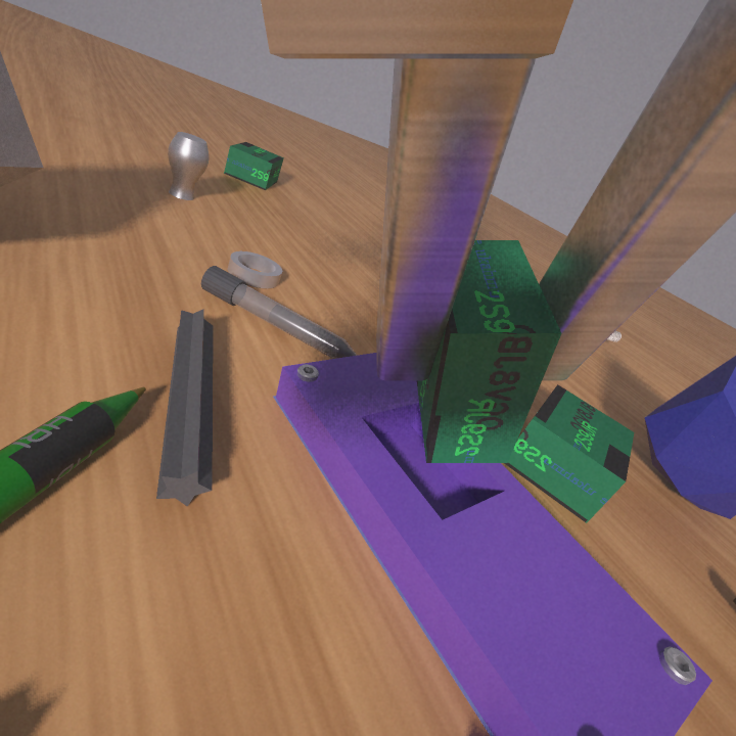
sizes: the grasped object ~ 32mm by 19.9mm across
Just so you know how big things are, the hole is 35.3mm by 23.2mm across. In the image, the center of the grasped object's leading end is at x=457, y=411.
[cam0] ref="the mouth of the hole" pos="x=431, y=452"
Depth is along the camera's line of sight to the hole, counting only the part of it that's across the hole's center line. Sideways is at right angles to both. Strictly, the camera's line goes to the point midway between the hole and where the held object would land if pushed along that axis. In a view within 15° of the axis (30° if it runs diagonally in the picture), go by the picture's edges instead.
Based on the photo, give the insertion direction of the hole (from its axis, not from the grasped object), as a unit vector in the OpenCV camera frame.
[-0.26, 0.79, 0.55]

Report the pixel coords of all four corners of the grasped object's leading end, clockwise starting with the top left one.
x=415, y=368, x=482, y=368, x=507, y=463, x=426, y=463

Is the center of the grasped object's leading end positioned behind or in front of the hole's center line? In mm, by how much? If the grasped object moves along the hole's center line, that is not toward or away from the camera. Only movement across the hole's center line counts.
9 mm behind

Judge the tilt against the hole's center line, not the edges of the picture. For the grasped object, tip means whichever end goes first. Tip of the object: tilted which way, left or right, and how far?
9° to the right

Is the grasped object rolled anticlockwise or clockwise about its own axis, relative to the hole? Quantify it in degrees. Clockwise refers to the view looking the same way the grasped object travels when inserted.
32° clockwise

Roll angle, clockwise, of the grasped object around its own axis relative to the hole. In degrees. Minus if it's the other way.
+32

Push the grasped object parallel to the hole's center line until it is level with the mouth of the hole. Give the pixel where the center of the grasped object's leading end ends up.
x=444, y=436

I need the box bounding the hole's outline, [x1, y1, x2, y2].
[360, 401, 505, 520]

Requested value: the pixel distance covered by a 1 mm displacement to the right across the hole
3.8

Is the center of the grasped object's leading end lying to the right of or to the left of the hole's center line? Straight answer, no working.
right

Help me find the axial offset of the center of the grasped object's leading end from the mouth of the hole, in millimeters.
10

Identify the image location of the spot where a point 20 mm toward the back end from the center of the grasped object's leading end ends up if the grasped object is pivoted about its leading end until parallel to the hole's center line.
x=488, y=352

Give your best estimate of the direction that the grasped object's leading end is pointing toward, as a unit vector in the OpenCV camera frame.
[0.00, 0.70, 0.71]

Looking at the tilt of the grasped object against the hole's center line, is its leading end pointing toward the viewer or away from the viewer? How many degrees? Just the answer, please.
16° away

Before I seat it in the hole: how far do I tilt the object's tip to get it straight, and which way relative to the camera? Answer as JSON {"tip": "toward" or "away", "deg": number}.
{"tip": "toward", "deg": 16}

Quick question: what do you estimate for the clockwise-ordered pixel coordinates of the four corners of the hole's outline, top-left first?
x=360, y=416, x=422, y=401, x=505, y=490, x=442, y=520
